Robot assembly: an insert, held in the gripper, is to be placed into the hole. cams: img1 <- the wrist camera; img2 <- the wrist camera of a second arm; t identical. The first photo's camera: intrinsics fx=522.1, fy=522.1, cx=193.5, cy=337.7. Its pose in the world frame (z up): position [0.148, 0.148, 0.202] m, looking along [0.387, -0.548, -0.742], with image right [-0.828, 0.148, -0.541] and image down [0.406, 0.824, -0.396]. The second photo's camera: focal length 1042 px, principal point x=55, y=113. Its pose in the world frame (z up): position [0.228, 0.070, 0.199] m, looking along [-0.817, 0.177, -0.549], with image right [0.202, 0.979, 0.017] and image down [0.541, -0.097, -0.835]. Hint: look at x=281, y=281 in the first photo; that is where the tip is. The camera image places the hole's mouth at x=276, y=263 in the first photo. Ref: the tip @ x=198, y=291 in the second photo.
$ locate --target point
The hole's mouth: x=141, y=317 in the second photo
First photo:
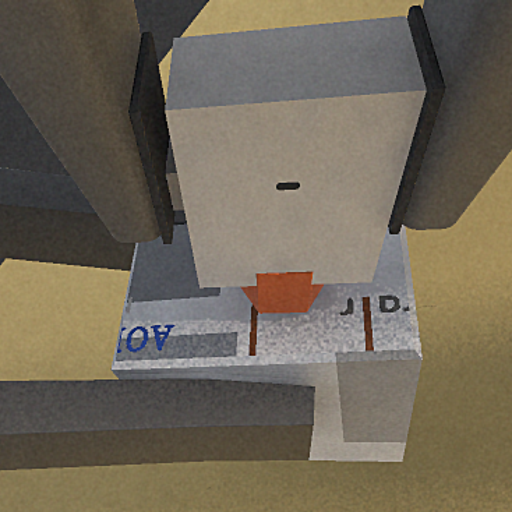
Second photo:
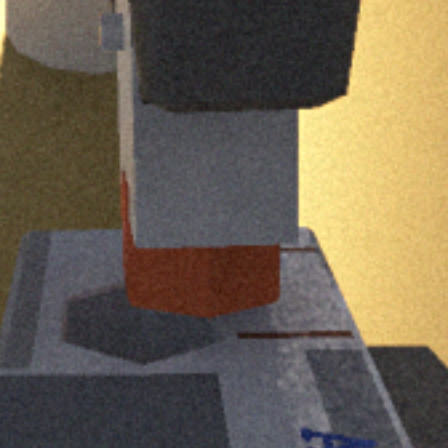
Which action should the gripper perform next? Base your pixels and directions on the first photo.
Tilt the insert's tail end 8° left, pivoting on its tip. Twist it 3° clockwise, as seen from its tail end. Move the insert 5 mm to the far side. Then guide it straight in.
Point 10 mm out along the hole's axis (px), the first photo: x=267, y=223
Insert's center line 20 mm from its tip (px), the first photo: x=284, y=188
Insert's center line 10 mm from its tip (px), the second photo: x=197, y=179
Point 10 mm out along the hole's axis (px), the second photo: x=139, y=211
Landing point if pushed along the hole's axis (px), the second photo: x=198, y=310
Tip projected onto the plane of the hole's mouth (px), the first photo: x=282, y=287
